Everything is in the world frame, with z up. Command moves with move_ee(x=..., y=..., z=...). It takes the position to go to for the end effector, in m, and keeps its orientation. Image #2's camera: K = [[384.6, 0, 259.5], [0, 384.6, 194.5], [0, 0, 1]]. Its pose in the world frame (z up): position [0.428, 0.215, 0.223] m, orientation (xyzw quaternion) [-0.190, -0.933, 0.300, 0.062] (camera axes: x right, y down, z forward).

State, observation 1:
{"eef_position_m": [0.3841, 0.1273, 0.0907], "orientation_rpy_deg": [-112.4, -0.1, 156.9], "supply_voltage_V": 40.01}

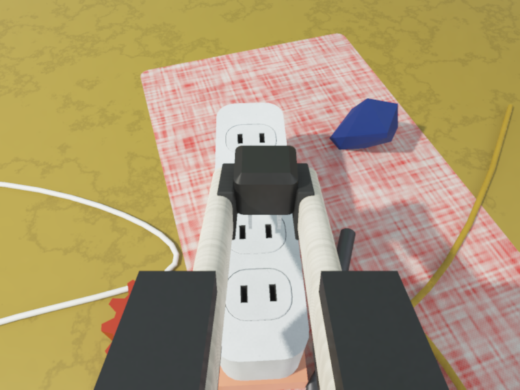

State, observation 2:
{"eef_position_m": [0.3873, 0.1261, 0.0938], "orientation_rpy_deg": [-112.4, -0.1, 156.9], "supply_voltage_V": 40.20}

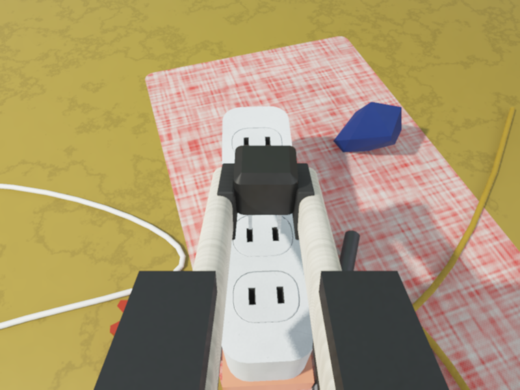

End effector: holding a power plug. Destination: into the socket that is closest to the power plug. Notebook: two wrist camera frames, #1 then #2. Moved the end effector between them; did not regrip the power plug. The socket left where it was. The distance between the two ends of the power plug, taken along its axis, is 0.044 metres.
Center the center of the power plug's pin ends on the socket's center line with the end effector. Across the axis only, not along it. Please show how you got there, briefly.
Now at [0.3873, 0.1261, 0.0938]
Move by [-0.0010, -0.0042, 0.0000]
x: 0.3873 - 0.0010 = 0.3863
y: 0.1261 - 0.0042 = 0.1219
z: 0.0938 + 0.0000 = 0.0938
Answer: move_ee(x=0.3863, y=0.1219, z=0.0938)

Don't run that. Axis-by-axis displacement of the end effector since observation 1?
[0.0032, -0.0012, 0.0031]

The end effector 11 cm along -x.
move_ee(x=0.2773, y=0.1261, z=0.0938)
